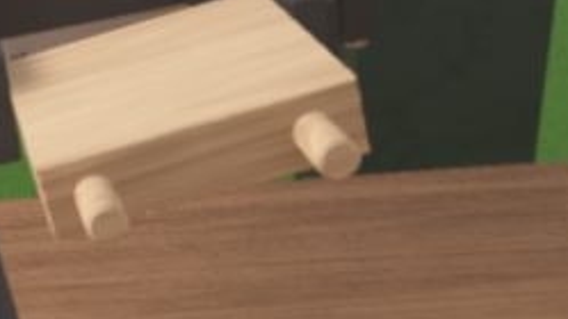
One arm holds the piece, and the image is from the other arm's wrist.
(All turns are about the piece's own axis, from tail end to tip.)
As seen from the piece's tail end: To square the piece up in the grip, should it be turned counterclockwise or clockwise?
counterclockwise
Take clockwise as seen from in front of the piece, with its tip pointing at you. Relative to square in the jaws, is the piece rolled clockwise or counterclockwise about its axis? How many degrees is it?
counterclockwise, 6°
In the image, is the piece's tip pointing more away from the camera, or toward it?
toward
